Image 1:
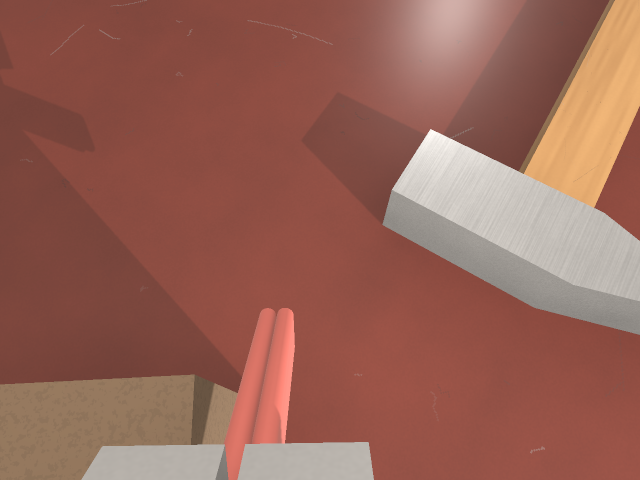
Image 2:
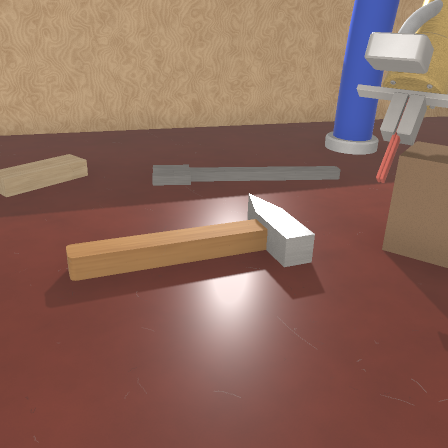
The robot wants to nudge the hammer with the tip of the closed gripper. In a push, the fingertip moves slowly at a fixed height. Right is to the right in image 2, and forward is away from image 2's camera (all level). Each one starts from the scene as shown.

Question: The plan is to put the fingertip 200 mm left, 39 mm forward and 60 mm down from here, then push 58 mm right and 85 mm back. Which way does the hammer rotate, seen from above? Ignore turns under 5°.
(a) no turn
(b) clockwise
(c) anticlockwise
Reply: c

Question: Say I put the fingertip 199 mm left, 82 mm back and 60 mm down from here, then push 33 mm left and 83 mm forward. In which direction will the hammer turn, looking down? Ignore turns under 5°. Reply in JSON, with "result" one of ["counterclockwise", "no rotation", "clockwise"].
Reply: {"result": "clockwise"}

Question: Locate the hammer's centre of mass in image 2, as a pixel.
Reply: [266, 232]
